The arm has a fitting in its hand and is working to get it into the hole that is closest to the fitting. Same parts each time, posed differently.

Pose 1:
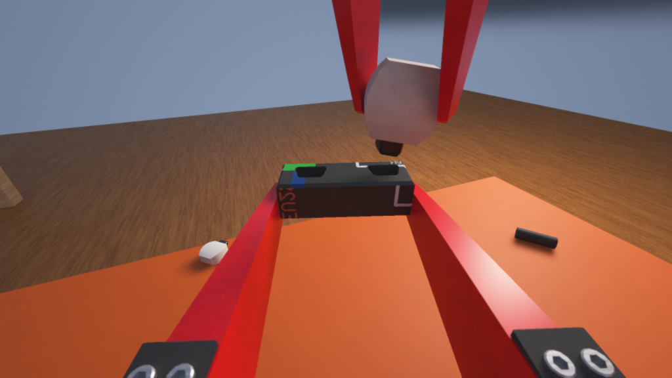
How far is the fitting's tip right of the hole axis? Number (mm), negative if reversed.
1
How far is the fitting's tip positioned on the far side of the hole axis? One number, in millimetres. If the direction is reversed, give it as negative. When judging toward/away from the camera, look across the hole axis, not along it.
3
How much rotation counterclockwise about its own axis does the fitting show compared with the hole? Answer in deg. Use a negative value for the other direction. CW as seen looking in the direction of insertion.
-6
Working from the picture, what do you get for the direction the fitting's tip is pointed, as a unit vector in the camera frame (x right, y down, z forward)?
[-0.14, 0.84, 0.52]

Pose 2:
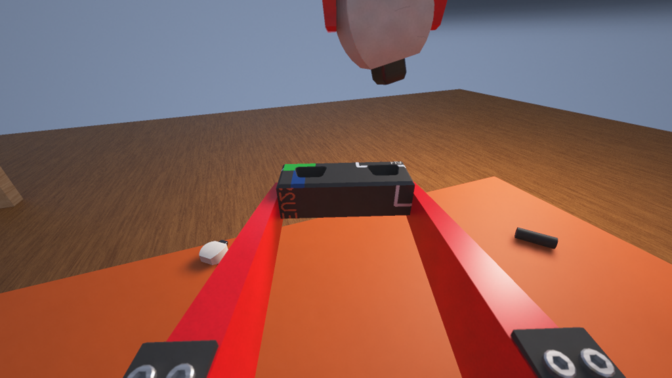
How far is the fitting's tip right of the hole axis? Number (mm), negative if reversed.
0
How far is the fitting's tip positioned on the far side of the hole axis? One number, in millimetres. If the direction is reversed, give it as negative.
2
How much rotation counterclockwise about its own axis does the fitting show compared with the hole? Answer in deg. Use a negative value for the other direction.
14
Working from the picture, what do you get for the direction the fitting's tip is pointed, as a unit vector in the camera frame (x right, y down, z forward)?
[0.26, 0.83, 0.50]

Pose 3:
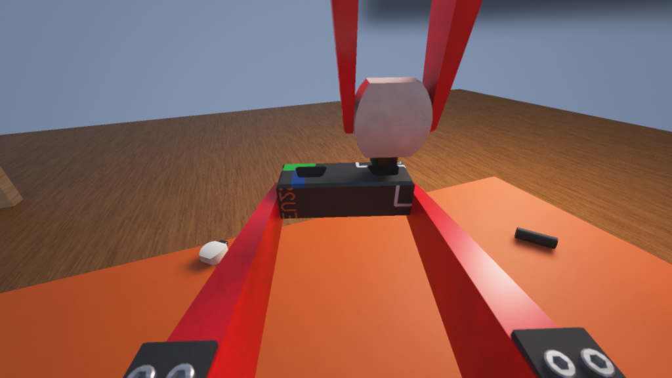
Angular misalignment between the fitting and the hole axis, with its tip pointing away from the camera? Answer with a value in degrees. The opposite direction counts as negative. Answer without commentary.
0
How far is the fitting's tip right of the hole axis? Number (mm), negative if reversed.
0
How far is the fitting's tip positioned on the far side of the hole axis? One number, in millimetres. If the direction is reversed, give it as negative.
0
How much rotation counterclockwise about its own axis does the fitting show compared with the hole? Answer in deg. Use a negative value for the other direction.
0
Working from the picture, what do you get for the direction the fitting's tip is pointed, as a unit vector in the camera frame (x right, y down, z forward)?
[0.01, 0.85, 0.53]

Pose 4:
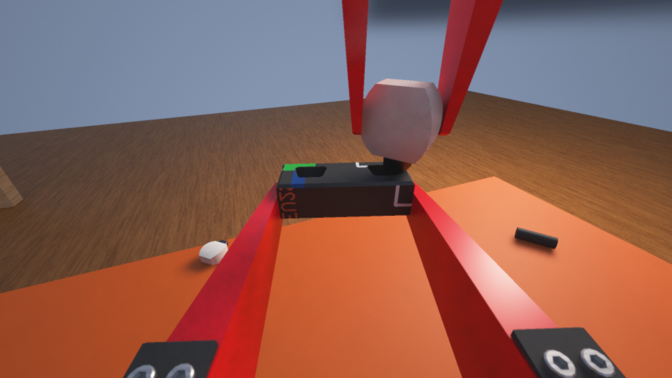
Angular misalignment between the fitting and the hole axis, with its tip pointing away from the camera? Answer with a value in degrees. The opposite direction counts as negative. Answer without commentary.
1
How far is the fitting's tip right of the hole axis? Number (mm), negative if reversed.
6
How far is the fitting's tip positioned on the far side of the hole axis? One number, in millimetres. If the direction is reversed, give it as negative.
1
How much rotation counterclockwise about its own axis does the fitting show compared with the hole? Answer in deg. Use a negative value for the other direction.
-34
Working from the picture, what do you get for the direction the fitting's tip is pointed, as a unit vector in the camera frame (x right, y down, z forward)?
[0.03, 0.84, 0.54]

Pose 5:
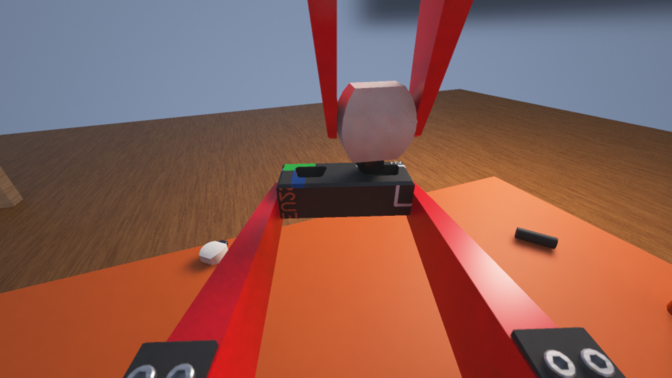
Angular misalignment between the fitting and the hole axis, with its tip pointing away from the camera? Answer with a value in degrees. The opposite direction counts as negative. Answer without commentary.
0
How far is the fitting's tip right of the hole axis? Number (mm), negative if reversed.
-7
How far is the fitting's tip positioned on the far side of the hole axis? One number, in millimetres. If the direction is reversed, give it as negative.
-2
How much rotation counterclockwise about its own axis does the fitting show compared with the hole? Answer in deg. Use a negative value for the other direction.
7
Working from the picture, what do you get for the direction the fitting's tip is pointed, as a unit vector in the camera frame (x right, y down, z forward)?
[0.01, 0.85, 0.53]

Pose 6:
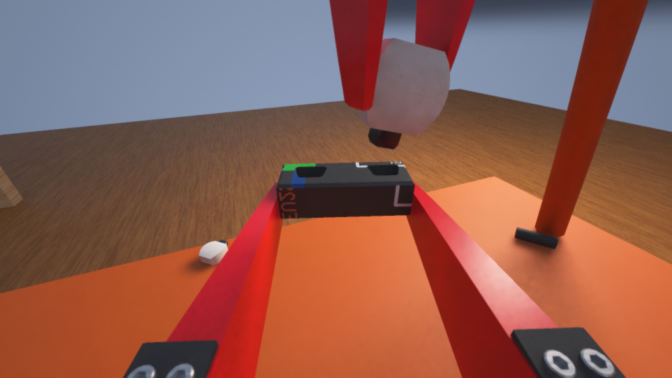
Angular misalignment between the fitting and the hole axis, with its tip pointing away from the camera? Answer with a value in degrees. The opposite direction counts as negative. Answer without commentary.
-9
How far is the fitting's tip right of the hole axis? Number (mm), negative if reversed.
-2
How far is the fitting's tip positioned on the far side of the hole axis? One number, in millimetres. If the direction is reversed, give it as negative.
-7
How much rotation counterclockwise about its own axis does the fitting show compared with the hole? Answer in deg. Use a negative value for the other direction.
8
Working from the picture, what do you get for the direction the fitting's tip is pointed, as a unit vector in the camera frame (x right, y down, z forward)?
[-0.21, 0.88, 0.42]
